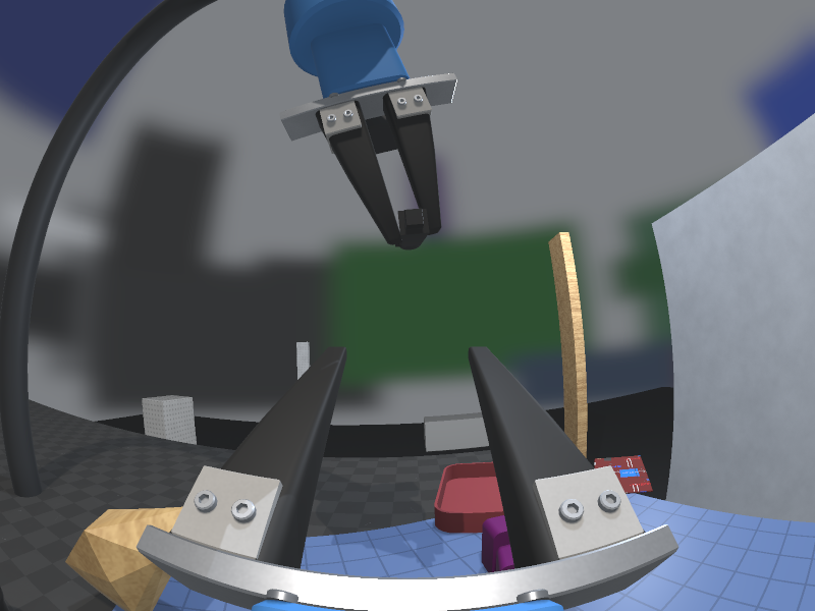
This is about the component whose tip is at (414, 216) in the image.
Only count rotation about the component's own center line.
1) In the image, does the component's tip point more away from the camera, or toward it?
Toward

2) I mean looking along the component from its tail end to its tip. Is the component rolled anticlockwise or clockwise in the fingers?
Anticlockwise

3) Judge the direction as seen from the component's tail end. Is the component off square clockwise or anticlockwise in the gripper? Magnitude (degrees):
Anticlockwise, 11°
